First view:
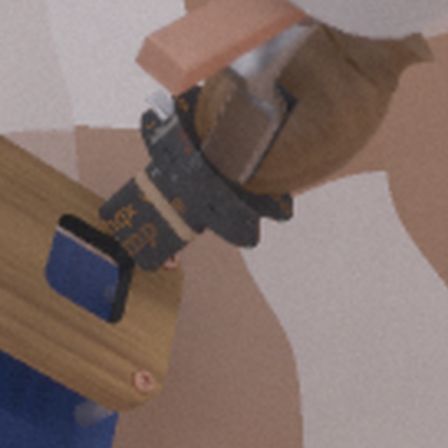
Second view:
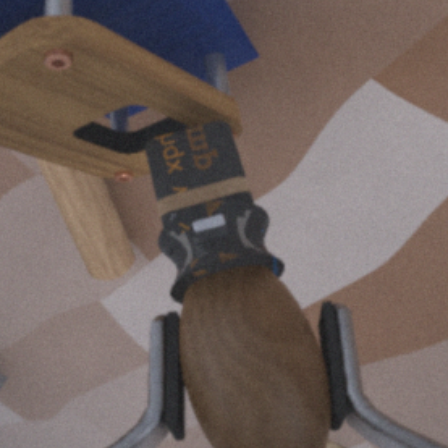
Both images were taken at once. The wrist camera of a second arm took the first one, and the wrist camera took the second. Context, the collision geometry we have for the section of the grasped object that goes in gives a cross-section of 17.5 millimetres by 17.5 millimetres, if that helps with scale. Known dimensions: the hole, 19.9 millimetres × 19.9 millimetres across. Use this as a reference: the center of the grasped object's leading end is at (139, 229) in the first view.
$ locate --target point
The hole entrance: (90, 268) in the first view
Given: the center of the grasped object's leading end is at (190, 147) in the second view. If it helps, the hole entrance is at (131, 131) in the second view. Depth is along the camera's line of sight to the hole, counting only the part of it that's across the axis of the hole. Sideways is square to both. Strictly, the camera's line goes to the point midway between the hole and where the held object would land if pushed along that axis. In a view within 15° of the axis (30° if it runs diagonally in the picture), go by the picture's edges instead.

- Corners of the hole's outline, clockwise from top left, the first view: (62, 207), (137, 253), (120, 330), (40, 283)
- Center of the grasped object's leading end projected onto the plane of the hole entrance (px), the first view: (123, 241)
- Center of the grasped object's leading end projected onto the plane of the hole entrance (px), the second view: (187, 122)
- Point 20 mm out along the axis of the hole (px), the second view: (138, 222)
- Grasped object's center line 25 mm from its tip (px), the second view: (222, 260)
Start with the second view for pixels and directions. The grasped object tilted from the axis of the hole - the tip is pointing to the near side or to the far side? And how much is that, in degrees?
5.3° to the far side
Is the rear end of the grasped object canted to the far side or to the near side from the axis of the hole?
Near side
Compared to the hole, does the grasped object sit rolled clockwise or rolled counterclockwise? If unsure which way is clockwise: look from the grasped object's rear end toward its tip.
Clockwise
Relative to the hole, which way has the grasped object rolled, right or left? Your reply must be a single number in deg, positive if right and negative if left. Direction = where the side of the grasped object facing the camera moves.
30.5
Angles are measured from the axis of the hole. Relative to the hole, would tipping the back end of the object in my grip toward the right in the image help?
No
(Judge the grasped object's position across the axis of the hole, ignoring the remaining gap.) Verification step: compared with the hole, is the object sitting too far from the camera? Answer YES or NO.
NO
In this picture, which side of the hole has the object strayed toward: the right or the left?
It has strayed toward the right.
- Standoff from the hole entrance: 5.8 mm
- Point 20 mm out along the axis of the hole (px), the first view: (149, 227)
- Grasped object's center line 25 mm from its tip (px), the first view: (217, 163)
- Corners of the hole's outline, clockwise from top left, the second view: (65, 134), (134, 101), (196, 128), (128, 156)
